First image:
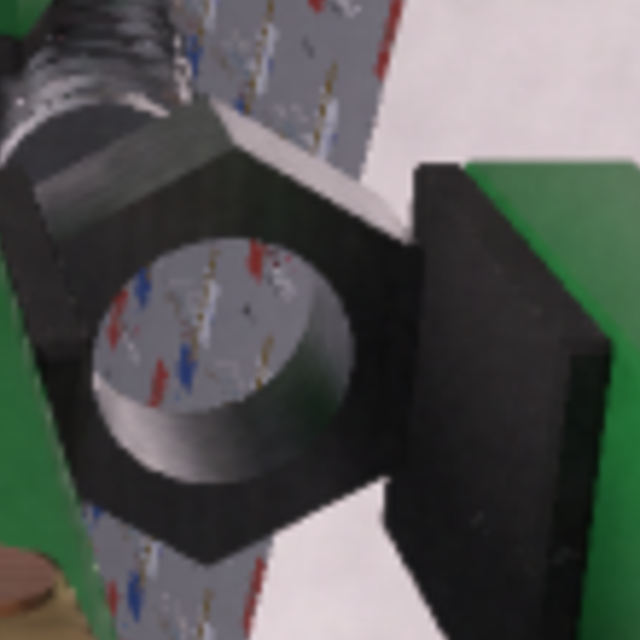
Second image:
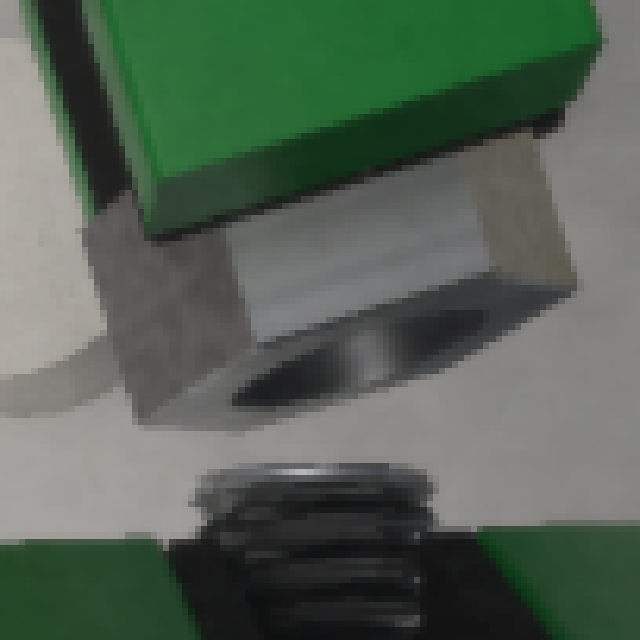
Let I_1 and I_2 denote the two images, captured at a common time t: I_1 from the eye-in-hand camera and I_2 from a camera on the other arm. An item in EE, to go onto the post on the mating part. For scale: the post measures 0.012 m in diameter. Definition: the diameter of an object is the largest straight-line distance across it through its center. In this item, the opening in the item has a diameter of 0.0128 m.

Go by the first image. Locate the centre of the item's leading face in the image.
[190, 297]
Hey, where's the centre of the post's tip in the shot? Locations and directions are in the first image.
[99, 189]
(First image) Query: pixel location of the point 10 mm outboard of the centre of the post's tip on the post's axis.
[112, 298]
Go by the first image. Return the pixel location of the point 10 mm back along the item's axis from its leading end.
[221, 362]
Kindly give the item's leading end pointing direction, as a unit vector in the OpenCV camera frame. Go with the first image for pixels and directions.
[-0.01, -0.40, 0.92]
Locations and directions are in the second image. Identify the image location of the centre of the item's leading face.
[358, 360]
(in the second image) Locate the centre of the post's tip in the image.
[313, 479]
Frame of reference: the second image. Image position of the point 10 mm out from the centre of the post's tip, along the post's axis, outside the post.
[314, 266]
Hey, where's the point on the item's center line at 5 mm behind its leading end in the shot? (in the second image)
[328, 262]
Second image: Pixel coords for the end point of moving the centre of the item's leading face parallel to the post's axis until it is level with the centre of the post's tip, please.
[357, 493]
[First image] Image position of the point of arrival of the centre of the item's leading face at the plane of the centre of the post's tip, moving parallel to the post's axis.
[179, 229]
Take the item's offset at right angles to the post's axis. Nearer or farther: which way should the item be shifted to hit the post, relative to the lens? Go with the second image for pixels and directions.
Nearer
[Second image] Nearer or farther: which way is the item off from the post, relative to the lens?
Farther
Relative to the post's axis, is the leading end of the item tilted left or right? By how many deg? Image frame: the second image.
right, 17°
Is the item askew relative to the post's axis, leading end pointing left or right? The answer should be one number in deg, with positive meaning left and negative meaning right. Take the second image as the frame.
-17
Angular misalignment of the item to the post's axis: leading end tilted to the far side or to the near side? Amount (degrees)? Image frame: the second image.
near side, 1°
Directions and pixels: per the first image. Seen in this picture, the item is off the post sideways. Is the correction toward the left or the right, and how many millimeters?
Toward the left, 4.0 mm
